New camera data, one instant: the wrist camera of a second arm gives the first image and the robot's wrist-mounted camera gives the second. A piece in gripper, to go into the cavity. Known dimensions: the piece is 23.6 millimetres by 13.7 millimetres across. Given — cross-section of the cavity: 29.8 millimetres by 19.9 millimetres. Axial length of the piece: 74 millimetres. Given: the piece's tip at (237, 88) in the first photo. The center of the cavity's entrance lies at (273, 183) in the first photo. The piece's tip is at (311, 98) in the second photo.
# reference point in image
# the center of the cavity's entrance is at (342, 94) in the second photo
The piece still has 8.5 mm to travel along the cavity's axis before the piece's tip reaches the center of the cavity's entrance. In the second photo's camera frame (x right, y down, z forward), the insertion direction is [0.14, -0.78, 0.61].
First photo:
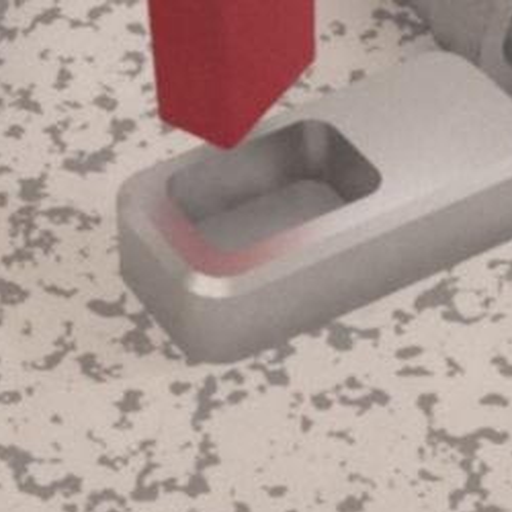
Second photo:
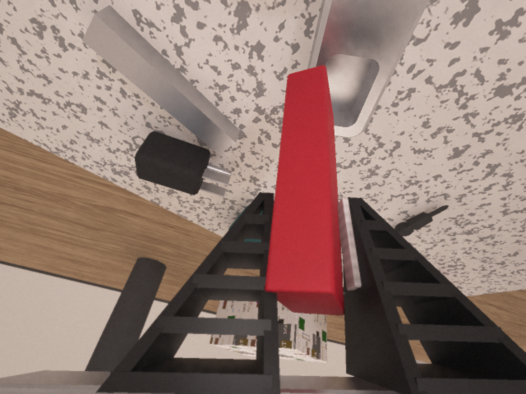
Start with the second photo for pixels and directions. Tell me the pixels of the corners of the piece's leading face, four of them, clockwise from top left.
(286, 74), (325, 63), (333, 118), (300, 124)
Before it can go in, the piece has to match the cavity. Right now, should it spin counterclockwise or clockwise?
clockwise
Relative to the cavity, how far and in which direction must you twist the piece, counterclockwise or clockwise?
Twist it 24° clockwise.
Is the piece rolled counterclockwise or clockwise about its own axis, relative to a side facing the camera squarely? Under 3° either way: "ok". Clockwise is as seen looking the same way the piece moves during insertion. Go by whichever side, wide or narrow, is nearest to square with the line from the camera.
counterclockwise
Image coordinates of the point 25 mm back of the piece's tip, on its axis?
(311, 145)
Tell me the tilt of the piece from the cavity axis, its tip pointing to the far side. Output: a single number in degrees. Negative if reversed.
-5
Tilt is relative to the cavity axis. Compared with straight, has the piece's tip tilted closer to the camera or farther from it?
Closer to the camera.
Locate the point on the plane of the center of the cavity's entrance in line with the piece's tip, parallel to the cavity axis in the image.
(312, 86)
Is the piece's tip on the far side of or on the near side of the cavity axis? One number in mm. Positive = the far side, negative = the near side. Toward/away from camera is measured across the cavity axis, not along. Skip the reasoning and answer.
-5.1
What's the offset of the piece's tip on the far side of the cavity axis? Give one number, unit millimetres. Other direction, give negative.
-5.1
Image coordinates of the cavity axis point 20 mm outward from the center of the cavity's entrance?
(345, 124)
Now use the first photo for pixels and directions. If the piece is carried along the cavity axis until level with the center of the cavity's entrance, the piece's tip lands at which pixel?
(236, 132)
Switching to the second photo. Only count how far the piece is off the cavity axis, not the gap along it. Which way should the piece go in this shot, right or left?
It should go right.
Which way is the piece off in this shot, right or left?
It's off to the left.
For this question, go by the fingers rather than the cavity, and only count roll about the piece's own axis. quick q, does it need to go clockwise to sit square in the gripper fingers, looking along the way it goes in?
yes
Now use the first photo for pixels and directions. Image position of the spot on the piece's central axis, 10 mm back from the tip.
(234, 36)
